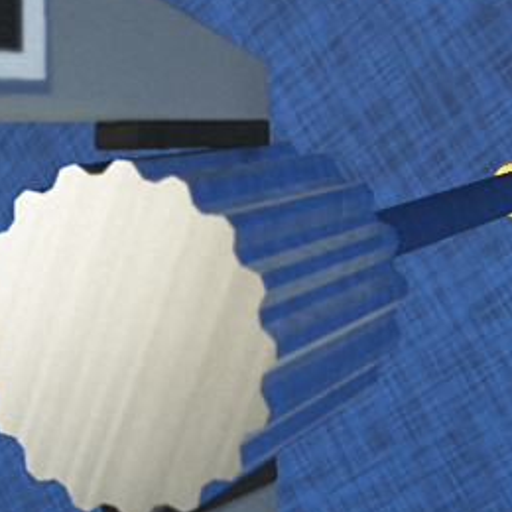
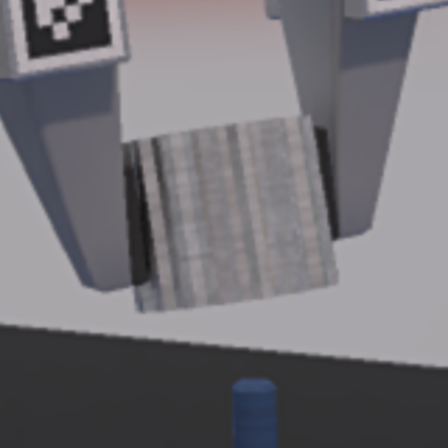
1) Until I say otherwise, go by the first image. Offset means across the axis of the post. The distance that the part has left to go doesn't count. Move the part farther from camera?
Yes

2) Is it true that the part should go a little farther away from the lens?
Yes

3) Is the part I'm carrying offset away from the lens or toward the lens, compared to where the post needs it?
It's offset toward the lens.

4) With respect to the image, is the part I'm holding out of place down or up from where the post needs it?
down

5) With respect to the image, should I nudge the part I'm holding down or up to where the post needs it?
up

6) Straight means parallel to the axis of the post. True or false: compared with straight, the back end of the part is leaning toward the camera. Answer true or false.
true

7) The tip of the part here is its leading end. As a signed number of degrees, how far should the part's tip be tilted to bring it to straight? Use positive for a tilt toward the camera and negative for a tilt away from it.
+10°
